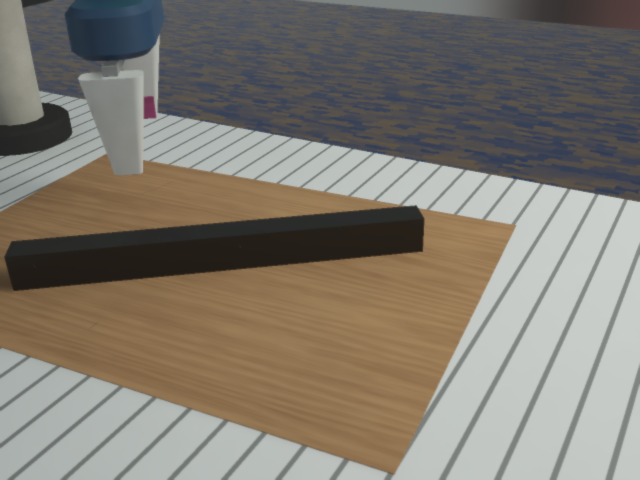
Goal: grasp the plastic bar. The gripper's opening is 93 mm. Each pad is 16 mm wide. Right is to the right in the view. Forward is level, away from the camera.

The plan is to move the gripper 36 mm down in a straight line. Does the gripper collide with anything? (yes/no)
no
